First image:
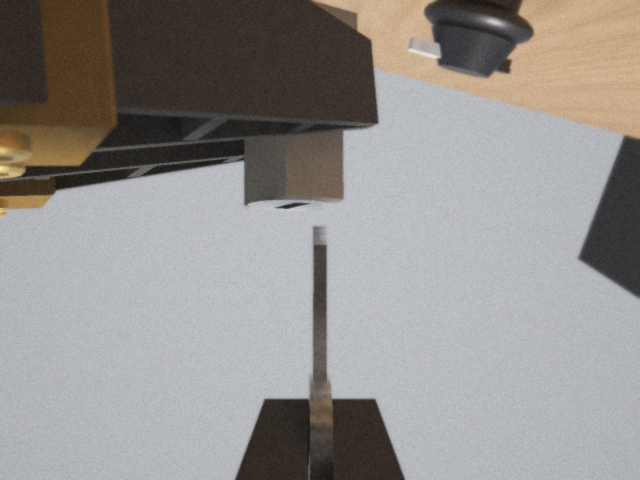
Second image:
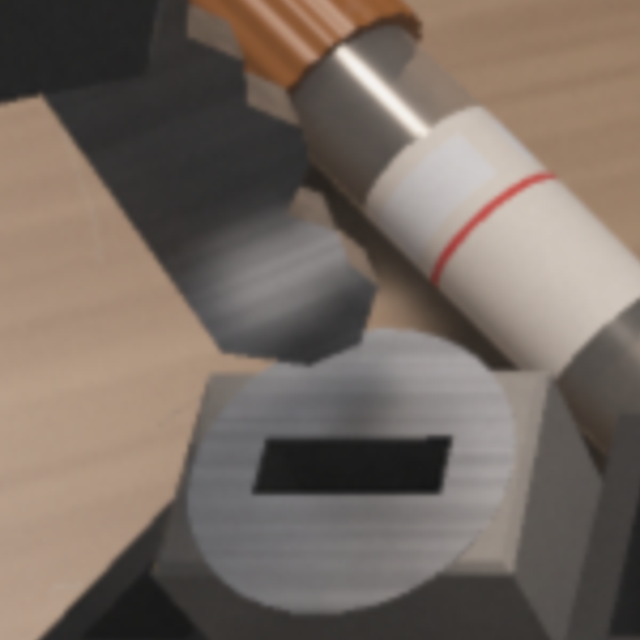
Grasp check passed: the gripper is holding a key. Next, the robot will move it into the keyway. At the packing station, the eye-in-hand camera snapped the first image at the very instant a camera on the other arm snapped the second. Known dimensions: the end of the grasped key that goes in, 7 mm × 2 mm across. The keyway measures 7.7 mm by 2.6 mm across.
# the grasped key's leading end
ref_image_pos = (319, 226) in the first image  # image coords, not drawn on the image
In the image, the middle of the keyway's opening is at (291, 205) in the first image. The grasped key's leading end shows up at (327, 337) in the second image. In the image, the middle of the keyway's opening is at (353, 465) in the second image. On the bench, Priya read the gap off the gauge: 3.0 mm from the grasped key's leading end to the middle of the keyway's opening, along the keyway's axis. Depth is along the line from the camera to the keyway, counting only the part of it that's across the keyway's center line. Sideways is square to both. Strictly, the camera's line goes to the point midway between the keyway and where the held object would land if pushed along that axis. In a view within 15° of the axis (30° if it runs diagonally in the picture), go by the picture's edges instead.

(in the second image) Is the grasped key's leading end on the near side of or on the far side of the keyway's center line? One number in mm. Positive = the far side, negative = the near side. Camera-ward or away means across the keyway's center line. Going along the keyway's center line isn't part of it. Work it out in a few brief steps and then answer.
The second image: tip at (327, 337), keyway at (353, 465)
The first image: tip at (319, 226), keyway at (291, 205)
Let g be the gap along the axis, d the offset away from the second image's camera, and s the offset to the right in the second image
s ≈ 1.8 mm
In the second image it looks 5.0 mm out along the axis: 0.57 g + 0.82 d - 0.01 s = 5.0
In the first image it looks 3.2 mm out along the axis: 0.99 g - 0.02 d + 0.13 s = 3.2
Solving: g = 3.1 mm, d = 4.0 mm
So: 4.0
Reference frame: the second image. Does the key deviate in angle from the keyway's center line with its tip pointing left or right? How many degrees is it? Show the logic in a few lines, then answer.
Tip at (327, 337)
10 mm back along its center line: (239, 194)
If it were straight, that would be at (239, 194)
The difference has a component of 0.0 px right
At about 28.91 px/mm, that's 0.0 / 28.91 = 0.0 mm
Its back end leans asin(0.0 / 10) = 0° that way
So: 0°
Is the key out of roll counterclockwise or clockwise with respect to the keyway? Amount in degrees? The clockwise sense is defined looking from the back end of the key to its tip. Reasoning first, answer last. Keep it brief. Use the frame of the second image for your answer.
Across its tip, its midline runs from (302, 348) to (353, 326)
Matched to the keyway, that would run from (301, 337) to (353, 337)
So it's rolled about 29° counterclockwise
So: counterclockwise, 29°
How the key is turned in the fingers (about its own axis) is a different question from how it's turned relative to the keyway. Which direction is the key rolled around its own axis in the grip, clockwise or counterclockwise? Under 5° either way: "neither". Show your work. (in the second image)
Across its tip, its midline runs from (302, 348) to (353, 326)
Square in the fingers, that would run from (302, 348) to (352, 325)
So it's rolled about 2° clockwise
So: neither
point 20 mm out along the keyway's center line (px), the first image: (291, 340)
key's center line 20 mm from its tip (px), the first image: (319, 360)
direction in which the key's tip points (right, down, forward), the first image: [0.00, -1.00, 0.07]
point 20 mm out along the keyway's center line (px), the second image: (163, 177)
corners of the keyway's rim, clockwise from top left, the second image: (266, 437), (453, 436), (441, 494), (251, 495)
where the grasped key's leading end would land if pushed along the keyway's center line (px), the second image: (351, 375)
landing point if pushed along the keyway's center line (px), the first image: (319, 206)
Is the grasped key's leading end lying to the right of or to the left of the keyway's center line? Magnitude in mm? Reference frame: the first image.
right, 4.2 mm
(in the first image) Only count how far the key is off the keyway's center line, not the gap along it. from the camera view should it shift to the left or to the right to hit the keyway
to the left
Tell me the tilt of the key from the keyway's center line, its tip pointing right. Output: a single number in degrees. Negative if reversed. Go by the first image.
0
